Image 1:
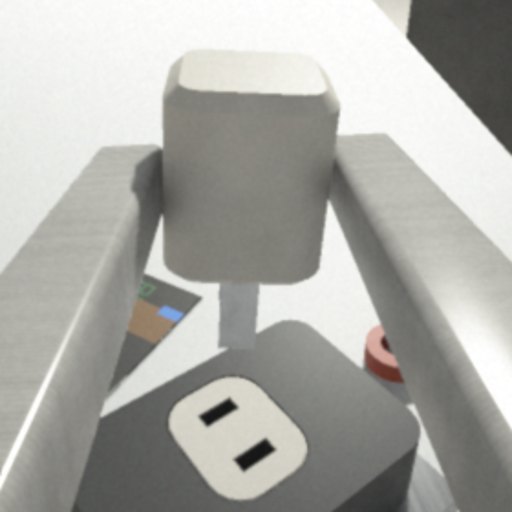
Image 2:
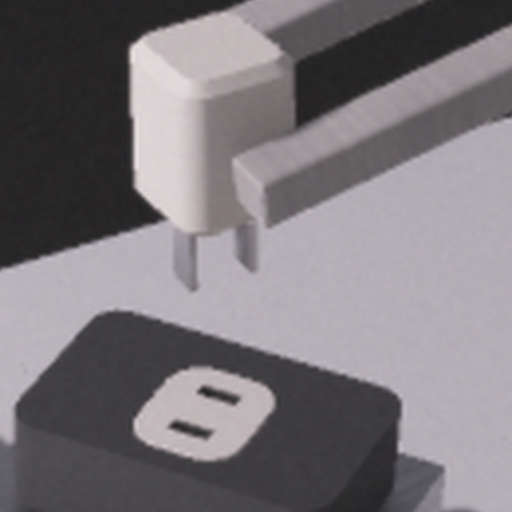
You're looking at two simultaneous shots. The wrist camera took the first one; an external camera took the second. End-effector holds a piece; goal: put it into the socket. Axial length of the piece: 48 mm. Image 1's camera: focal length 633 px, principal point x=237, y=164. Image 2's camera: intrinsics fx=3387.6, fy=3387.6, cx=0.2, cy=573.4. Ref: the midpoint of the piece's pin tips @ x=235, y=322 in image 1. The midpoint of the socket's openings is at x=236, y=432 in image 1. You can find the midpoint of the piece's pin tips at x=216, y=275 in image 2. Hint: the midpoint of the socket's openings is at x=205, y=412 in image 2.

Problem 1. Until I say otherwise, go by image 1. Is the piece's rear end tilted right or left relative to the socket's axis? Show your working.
Leading end at x=235, y=322
30 mm back along its center line: x=244, y=176
If it were straight, that would be at x=235, y=180
The difference has a component of 9.4 px right
At about 6.29 px/mm, that's 9.4 / 6.29 = 1.5 mm
Its rear end leans asin(1.5 / 30) = 3° that way, so its leading end points left
=> right

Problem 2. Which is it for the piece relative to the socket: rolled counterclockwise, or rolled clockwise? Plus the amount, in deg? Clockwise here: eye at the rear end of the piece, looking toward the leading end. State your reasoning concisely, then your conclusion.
Across its leading end, its midline runs from x=218, y=322 to x=253, y=322
Matched to the socket, that would run from x=221, y=329 to x=249, y=316
So it's rolled about 35° clockwise
=> 35° clockwise

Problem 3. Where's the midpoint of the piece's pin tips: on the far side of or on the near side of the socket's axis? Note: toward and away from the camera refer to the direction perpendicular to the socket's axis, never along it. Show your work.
Image 1: leading end at x=235, y=322, socket at x=236, y=432
Image 2: leading end at x=216, y=275, socket at x=205, y=412
Let g be the gap along the axis, d the offset away from image 1's camera, and s the offset to the right in image 1
s ≈ -0.1 mm
In image 1 it looks 18.4 mm out along the axis: 0.61 g + 0.79 d = 18.4
In image 2 it looks 25.4 mm out along the axis: 0.81 g - 0.3 d + 0.51 s = 25.4
Solving: g = 31.1 mm, d = -0.8 mm
=> near side

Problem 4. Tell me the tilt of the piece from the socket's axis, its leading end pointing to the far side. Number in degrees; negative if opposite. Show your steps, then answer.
If it were straight, the piece would be seen about 47° from end-on
It's seen about 49° from end-on
Its rear end leans 49 - 47 = 2° to the far side, so its leading end points to the near side
=> -2
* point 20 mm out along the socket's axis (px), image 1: x=236, y=362
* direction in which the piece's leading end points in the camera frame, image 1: [-0.05, 0.89, 0.45]
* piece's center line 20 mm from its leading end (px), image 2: x=214, y=182
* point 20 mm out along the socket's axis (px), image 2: x=209, y=325
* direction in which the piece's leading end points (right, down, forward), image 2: [0.06, 0.79, 0.60]
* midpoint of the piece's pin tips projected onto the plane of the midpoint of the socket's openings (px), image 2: x=209, y=411
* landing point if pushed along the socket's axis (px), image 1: x=235, y=436
